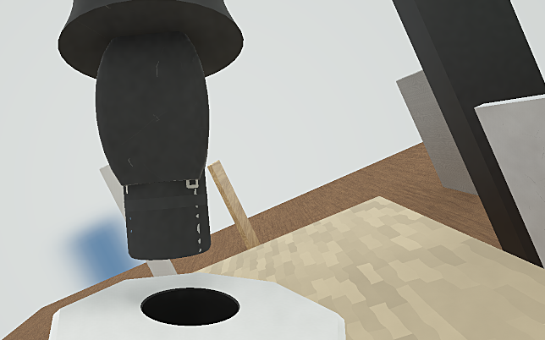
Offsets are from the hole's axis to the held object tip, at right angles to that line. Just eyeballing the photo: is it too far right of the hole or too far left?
It's too far left.

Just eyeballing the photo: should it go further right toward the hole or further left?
It should go further right.

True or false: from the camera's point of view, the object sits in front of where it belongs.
False

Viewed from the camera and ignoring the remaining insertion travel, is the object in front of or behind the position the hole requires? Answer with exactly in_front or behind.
behind

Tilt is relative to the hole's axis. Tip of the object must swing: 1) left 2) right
1

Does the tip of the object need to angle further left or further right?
Further left

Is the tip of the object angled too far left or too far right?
Too far right

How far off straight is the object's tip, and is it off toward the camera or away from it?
2°, toward the camera

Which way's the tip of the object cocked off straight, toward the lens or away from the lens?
Toward

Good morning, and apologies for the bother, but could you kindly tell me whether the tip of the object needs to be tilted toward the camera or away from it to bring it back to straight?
Away
